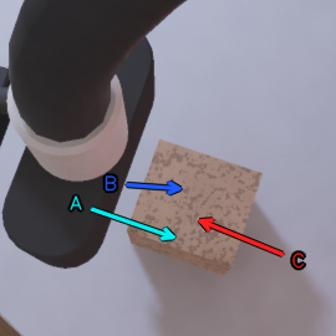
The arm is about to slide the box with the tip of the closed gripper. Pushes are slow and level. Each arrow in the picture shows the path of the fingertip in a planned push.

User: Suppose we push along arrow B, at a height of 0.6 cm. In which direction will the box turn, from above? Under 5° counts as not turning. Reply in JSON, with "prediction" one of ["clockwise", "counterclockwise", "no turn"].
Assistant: {"prediction": "clockwise"}
